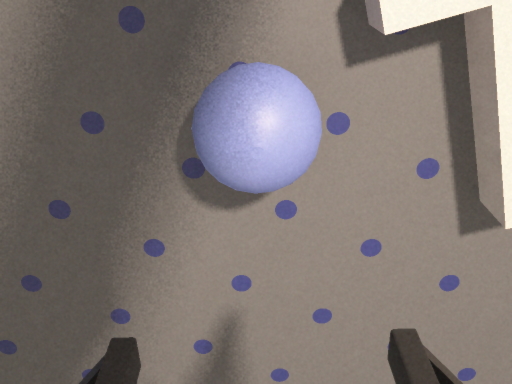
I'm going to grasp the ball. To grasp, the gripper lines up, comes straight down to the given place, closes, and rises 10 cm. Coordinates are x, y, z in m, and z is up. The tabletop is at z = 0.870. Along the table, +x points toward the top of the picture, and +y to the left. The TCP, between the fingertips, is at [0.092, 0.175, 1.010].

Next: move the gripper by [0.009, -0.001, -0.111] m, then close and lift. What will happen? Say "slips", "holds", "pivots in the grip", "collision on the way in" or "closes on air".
holds
